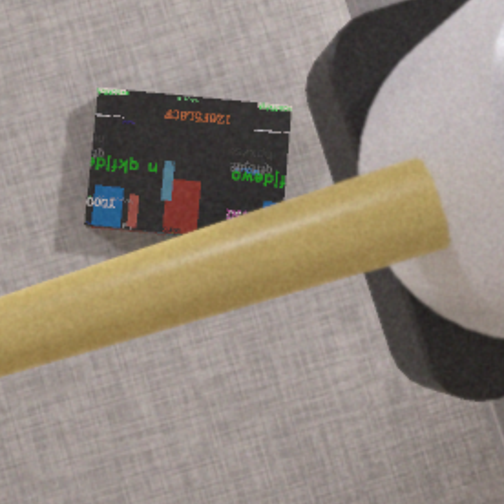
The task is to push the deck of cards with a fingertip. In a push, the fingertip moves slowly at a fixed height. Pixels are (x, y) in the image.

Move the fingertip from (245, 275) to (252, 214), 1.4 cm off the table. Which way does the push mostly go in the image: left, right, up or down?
up

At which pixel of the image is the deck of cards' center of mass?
(187, 167)

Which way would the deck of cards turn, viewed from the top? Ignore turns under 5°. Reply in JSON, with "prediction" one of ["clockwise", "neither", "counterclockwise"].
{"prediction": "counterclockwise"}
